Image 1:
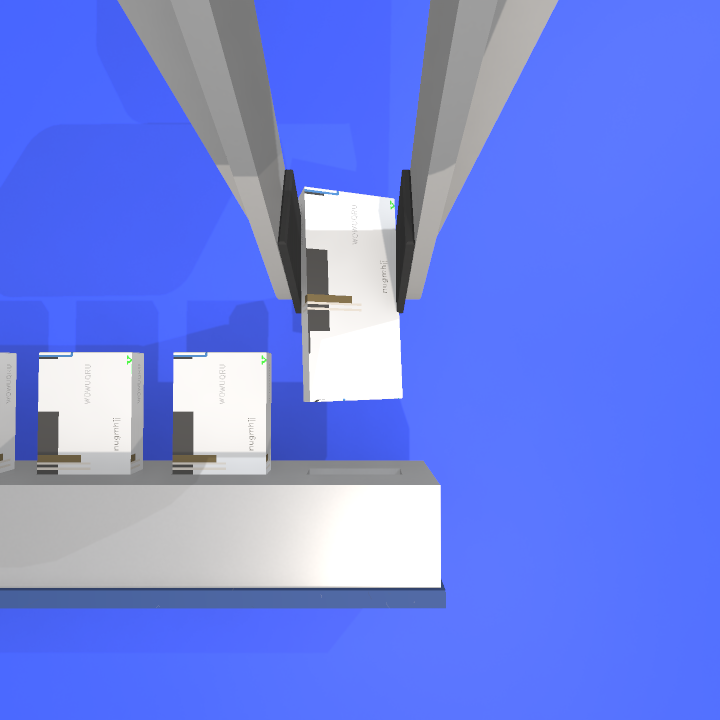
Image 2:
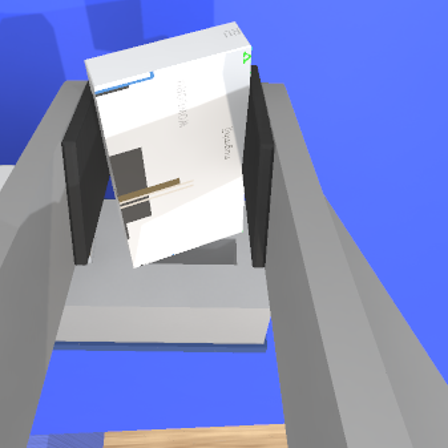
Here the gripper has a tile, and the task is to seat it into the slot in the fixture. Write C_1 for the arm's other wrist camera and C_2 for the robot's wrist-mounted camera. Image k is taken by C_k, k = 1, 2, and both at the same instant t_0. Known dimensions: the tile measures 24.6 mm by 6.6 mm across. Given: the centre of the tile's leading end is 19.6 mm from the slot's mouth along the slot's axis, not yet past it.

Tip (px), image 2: [184, 237]
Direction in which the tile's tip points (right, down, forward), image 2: [0.03, 0.68, 0.74]
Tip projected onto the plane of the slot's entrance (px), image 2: [185, 276]
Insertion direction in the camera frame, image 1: [0.00, 1.00, -0.02]
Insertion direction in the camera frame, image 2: [0.00, 0.64, 0.77]
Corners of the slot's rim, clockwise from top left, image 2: [137, 237], [236, 238], [237, 264], [135, 263]
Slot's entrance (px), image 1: [354, 471]
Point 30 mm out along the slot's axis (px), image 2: [185, 185]
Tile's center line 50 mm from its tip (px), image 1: [347, 210]
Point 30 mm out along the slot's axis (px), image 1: [354, 360]

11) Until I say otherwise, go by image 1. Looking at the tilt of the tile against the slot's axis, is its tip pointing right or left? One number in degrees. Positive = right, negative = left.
2

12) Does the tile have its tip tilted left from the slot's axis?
No
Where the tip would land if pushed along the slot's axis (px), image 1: [353, 477]
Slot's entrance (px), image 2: [186, 251]
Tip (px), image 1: [353, 400]

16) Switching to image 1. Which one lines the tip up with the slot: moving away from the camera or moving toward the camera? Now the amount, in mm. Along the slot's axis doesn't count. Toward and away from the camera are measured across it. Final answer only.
Away, 7 mm

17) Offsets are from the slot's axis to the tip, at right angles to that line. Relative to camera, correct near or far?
Far

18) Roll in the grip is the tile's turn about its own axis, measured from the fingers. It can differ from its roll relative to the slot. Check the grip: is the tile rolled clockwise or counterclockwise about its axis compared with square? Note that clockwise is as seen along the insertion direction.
Counterclockwise

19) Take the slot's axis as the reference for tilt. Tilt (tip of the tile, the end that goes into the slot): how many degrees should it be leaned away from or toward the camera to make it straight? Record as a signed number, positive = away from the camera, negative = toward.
3°

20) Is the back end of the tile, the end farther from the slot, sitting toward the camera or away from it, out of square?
Away from it

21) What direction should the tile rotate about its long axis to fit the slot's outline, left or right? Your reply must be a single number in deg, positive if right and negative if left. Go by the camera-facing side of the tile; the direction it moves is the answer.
-21
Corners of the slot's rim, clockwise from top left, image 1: [309, 468], [399, 468], [402, 474], [306, 474]
